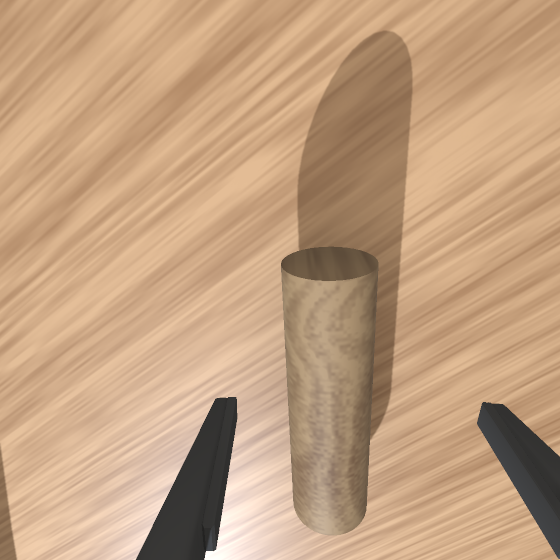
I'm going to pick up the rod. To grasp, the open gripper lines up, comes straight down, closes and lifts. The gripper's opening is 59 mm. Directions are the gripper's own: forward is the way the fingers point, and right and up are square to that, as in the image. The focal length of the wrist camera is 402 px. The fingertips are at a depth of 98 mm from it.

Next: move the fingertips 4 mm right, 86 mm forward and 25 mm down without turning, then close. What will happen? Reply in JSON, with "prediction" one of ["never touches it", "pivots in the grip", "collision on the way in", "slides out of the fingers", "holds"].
{"prediction": "holds"}

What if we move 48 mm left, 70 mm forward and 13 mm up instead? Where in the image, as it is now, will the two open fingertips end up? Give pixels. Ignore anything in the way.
(136, 257) and (285, 260)

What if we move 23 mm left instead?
(142, 404) and (382, 410)

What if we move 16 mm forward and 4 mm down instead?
(244, 379) and (450, 383)

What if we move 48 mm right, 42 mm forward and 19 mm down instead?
(386, 372) and (552, 375)
